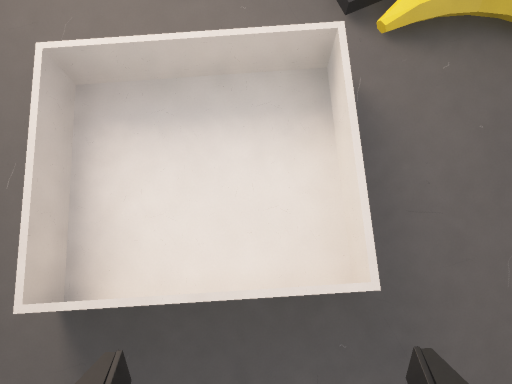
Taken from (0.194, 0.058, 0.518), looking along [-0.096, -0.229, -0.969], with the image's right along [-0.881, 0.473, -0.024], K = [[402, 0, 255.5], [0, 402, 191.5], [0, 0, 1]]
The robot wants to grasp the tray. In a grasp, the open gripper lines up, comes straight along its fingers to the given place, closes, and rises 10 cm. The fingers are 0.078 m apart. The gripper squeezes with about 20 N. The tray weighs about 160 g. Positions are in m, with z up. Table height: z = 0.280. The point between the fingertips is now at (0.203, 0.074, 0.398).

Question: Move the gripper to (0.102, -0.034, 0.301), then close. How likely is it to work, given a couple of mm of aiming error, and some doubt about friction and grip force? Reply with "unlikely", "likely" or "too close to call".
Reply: likely

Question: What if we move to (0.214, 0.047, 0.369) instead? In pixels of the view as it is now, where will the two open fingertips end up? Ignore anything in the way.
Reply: (95, 295) and (311, 292)
